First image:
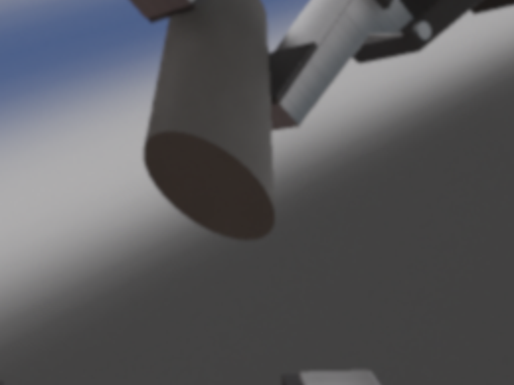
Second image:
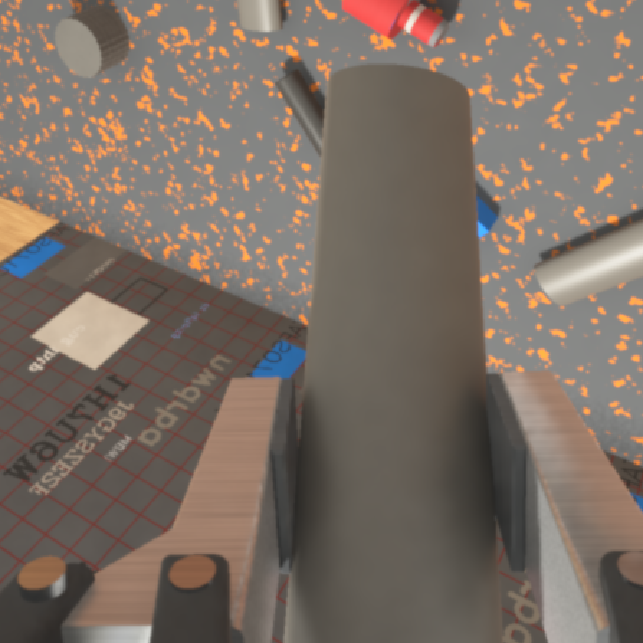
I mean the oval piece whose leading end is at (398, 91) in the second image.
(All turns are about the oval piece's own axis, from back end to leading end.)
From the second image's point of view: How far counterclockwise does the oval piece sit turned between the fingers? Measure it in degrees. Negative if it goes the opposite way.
-11
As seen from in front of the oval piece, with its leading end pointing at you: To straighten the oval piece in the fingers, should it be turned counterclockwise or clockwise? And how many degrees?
clockwise, 11 degrees
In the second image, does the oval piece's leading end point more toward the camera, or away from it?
away
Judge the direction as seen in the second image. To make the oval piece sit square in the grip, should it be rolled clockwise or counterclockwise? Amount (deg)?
counterclockwise, 11 degrees
